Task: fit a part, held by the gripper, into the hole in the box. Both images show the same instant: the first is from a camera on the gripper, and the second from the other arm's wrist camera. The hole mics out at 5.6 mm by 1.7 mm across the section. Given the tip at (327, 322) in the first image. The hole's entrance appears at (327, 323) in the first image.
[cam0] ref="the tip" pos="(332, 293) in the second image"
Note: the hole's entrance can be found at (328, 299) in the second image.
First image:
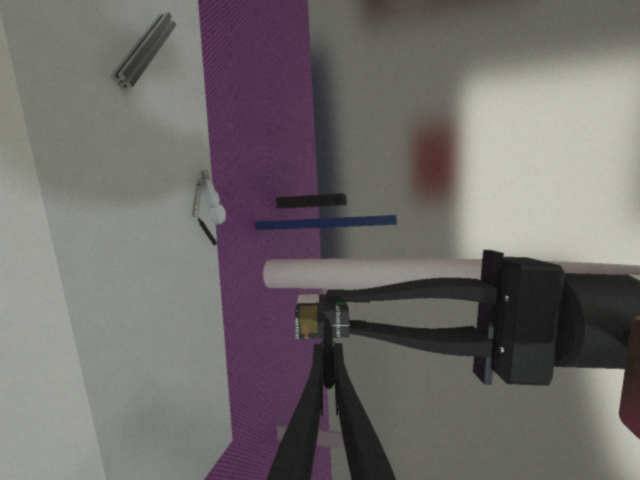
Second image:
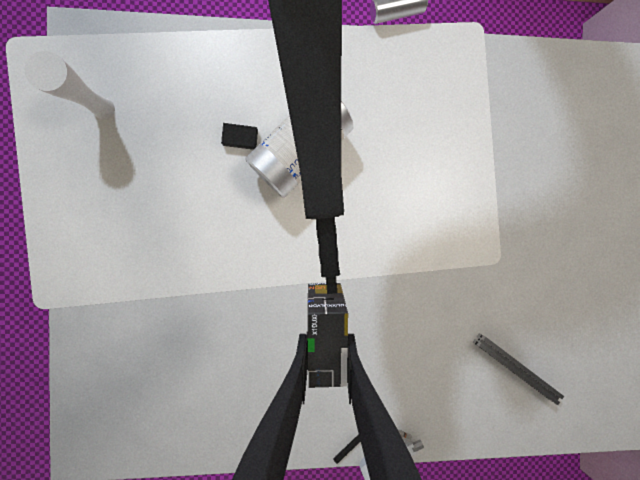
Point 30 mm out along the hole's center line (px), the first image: (329, 344)
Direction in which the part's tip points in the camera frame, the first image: [-0.01, -0.20, 0.98]
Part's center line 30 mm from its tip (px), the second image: (326, 230)
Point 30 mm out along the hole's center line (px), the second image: (328, 236)
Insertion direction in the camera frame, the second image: [0.00, 0.97, 0.26]
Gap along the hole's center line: 2.8 mm
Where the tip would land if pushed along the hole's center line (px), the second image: (332, 298)
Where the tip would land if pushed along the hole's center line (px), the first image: (327, 320)

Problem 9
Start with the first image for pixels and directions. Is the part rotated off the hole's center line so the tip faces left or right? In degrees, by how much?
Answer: Right, 1.3°

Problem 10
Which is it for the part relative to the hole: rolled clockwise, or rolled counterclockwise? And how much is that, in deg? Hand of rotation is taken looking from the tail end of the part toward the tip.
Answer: Hard to tell from this view: somewhere between 23.0° clockwise and 7.0° counterclockwise. A closer look or another angle would help.

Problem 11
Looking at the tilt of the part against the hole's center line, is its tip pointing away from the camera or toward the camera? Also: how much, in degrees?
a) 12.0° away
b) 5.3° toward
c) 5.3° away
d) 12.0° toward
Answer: b

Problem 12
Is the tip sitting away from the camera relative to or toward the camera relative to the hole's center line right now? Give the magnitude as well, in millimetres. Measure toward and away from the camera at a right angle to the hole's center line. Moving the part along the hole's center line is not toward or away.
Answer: Toward, 2.0 mm

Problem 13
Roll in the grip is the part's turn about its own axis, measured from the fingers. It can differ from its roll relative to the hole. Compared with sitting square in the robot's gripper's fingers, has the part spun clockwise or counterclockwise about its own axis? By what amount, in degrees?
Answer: Unclear from this view: somewhere between 8.0° clockwise and 21.0° counterclockwise. I'd look again from closer, or from another side.

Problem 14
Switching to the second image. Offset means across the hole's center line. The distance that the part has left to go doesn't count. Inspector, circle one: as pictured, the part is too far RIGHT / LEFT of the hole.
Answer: Right

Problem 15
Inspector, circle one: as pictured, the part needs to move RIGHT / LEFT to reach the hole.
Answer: Left
